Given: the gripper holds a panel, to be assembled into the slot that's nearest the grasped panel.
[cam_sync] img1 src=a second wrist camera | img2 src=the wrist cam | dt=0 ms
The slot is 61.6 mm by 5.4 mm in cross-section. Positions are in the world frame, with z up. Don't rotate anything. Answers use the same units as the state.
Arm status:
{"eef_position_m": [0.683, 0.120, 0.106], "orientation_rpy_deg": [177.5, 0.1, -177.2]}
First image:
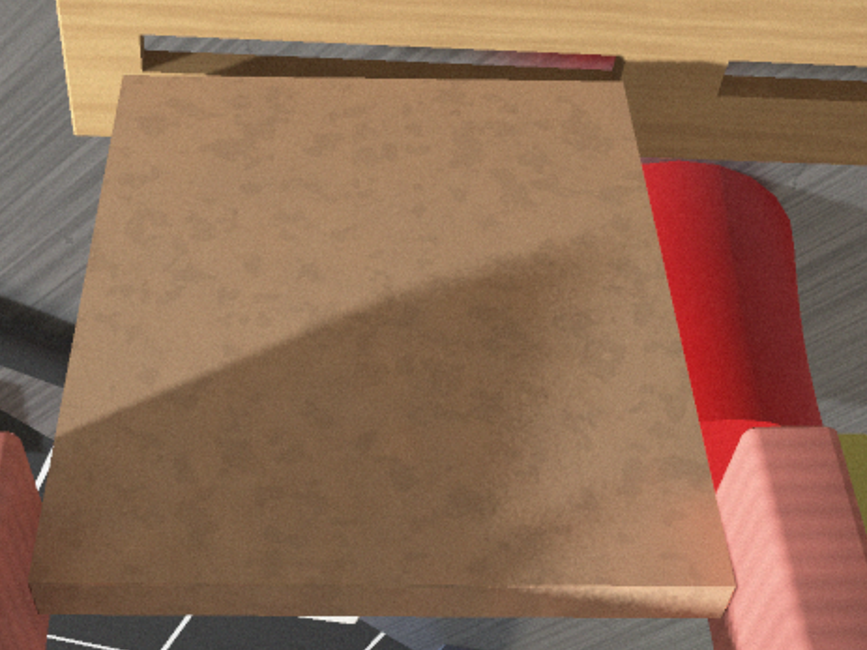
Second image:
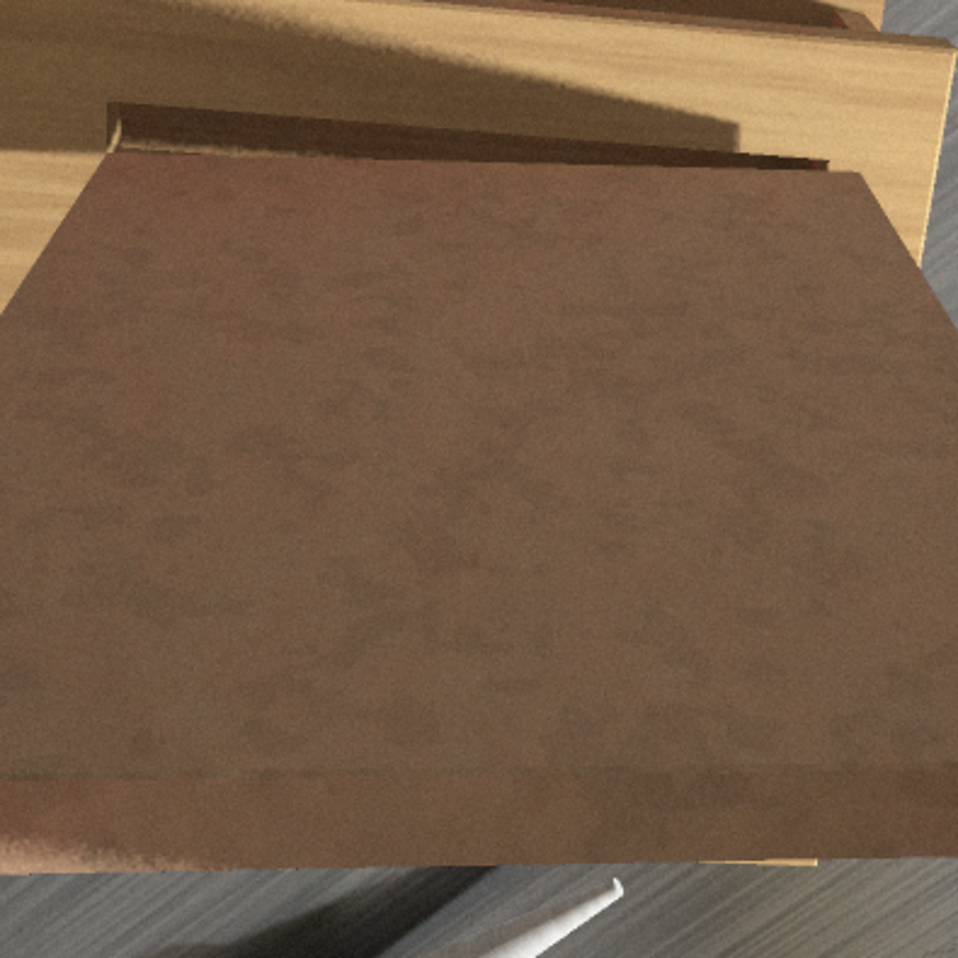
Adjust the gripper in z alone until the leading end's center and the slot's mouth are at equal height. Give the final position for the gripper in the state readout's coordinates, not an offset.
[0.683, 0.120, 0.099]
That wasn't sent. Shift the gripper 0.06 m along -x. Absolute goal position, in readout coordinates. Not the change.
[0.623, 0.120, 0.106]
